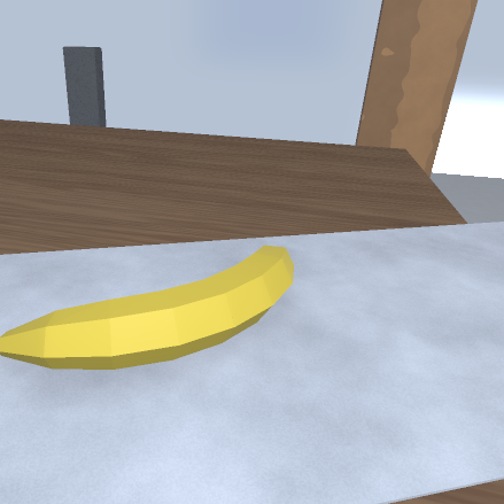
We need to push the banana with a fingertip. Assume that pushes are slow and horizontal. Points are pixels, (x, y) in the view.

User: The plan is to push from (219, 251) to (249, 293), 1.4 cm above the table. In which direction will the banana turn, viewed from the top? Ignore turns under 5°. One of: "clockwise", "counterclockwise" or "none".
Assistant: clockwise
